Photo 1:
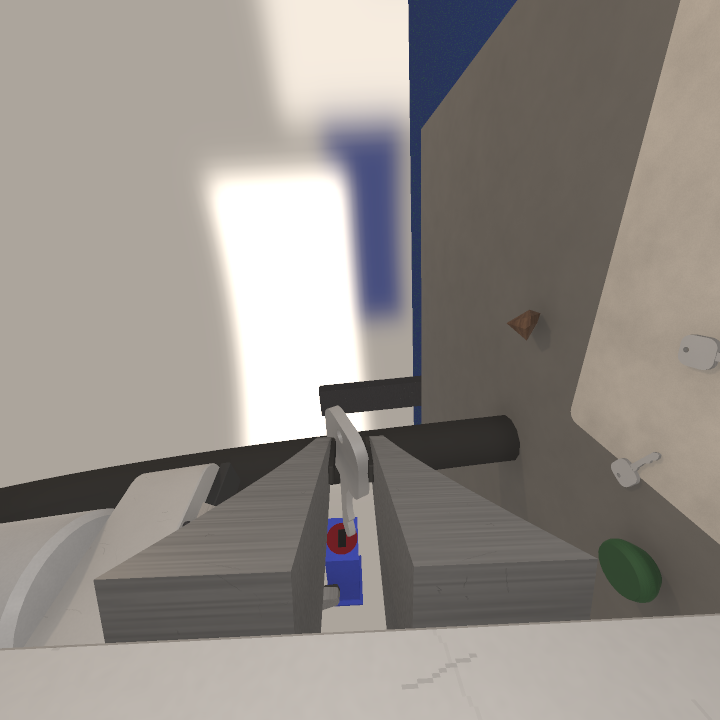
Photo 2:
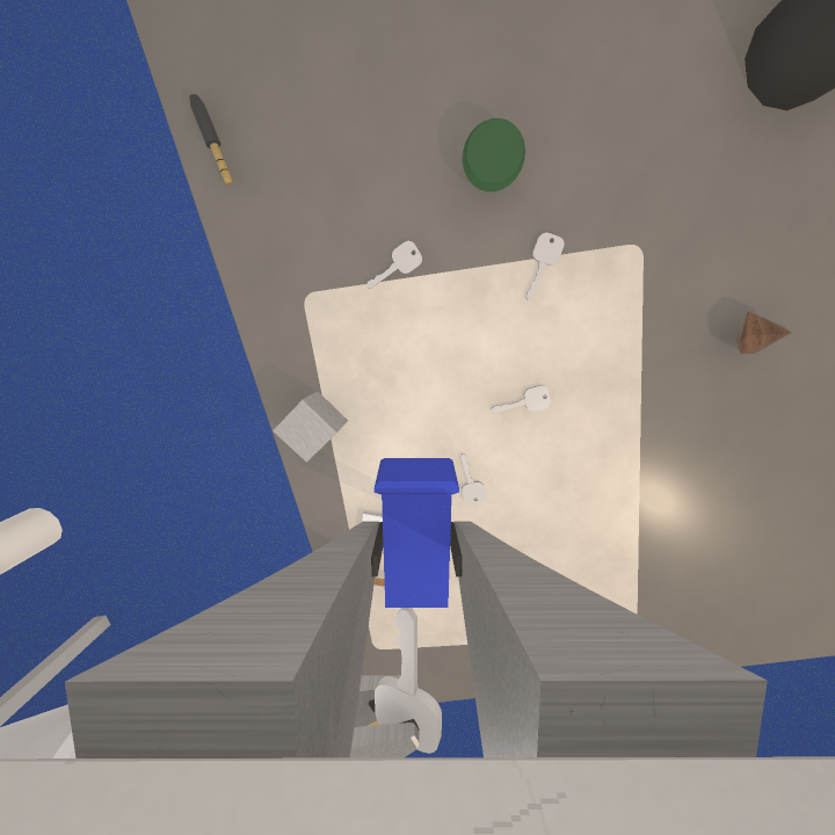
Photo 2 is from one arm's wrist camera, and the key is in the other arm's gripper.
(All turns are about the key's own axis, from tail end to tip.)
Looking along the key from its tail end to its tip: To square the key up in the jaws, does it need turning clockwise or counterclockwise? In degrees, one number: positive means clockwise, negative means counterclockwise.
25
